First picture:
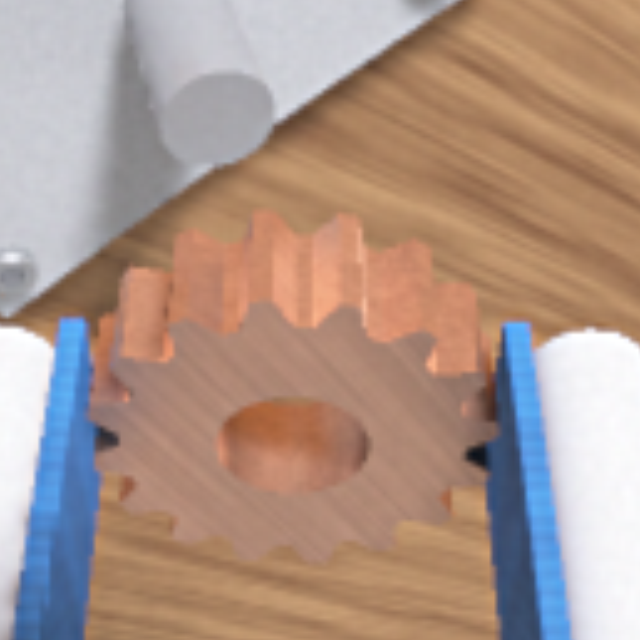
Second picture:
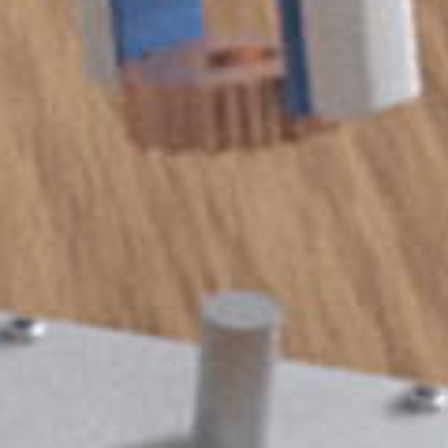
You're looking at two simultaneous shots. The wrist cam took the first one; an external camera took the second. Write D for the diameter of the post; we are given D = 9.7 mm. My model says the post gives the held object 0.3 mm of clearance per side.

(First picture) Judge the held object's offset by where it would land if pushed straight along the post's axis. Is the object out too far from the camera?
Yes
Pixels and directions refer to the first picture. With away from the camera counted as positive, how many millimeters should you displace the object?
-2.1 mm
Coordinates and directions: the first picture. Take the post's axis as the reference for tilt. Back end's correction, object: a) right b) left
a
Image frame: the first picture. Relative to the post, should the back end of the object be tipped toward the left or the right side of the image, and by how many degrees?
Toward the right side, 15 degrees
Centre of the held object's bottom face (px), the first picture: (293,357)
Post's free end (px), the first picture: (218,120)
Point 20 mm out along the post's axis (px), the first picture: (278,283)
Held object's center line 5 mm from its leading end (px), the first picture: (293,412)
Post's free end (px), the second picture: (241,309)
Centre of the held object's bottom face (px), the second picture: (243,123)
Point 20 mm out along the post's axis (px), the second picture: (255,160)
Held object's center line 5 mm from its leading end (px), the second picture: (239,82)
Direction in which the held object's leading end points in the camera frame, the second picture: [0.11, 0.94, 0.33]
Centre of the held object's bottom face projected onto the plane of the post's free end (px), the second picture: (227,313)
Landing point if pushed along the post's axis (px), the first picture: (216,141)
